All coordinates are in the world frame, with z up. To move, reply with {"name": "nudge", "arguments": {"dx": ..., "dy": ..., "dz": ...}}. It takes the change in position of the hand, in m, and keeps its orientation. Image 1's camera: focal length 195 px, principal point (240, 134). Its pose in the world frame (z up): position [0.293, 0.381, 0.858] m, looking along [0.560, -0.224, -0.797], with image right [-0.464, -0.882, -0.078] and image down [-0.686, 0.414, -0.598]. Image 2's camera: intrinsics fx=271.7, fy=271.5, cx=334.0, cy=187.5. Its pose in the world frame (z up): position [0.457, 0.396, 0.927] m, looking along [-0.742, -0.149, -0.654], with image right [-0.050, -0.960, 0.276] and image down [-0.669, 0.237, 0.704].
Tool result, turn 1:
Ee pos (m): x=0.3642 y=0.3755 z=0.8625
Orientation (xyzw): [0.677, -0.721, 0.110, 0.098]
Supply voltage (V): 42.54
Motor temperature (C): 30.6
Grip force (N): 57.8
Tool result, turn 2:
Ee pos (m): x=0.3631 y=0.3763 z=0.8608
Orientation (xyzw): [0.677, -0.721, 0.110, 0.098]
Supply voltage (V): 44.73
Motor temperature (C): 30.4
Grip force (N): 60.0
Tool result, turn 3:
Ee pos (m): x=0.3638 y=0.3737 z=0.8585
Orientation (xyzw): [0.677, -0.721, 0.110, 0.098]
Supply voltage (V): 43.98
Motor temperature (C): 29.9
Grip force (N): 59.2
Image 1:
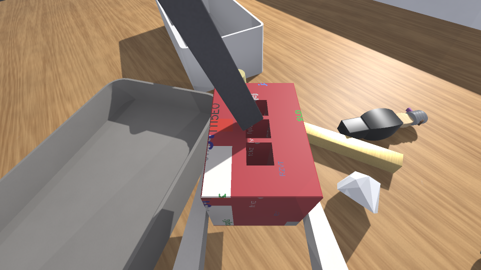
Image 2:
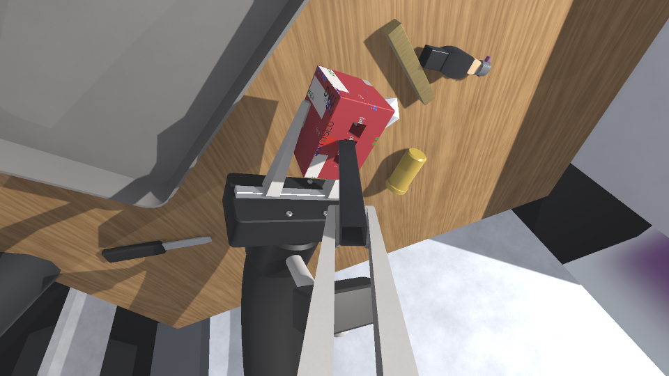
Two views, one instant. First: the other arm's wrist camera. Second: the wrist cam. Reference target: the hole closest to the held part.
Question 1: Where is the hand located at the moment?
x=0.3638 y=0.3737 z=0.8585

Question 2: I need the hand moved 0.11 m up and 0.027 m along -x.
{"name": "nudge", "arguments": {"dx": -0.0270, "dy": 0.0000, "dz": 0.1100}}

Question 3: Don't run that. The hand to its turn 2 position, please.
{"name": "nudge", "arguments": {"dx": -0.0007, "dy": 0.0026, "dz": 0.0023}}
